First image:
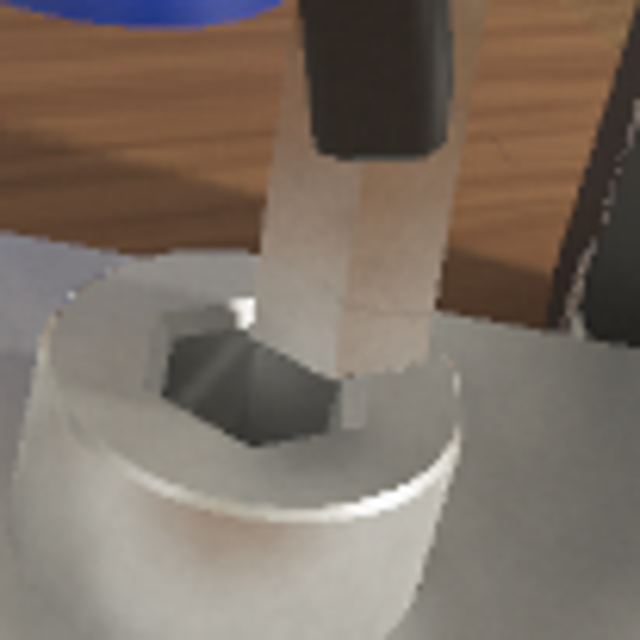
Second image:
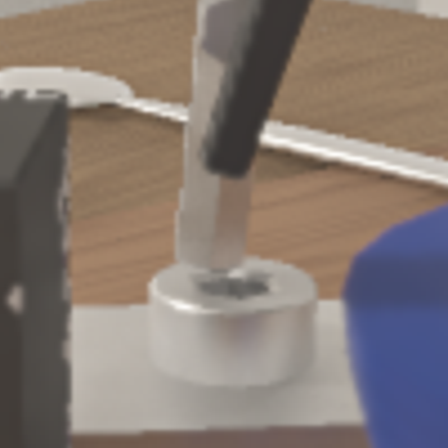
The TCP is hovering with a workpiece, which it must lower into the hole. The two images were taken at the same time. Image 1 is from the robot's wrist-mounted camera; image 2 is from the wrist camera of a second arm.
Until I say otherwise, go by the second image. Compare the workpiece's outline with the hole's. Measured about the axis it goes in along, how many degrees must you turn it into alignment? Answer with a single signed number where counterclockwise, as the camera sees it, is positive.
+5 degrees
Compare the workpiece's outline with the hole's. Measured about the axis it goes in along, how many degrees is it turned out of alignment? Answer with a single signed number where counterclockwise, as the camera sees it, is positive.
-5 degrees
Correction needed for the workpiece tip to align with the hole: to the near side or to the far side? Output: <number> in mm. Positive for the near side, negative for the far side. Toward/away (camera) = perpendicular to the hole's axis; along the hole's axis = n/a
-0.5
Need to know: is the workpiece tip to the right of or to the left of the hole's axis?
left
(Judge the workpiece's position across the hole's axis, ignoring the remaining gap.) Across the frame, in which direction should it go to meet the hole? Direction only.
right
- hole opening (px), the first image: [259, 368]
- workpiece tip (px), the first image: [340, 330]
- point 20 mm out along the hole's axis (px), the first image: [350, 13]
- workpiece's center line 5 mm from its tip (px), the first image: [354, 244]
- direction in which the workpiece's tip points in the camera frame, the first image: [-0.17, 0.92, 0.35]
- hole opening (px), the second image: [234, 282]
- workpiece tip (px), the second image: [207, 261]
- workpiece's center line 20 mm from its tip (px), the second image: [224, 108]
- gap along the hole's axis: 3.0 mm
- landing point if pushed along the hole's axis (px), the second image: [207, 283]
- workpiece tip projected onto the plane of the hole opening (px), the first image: [327, 379]
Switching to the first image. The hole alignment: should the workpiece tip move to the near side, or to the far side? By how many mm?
0.4 mm to the near side
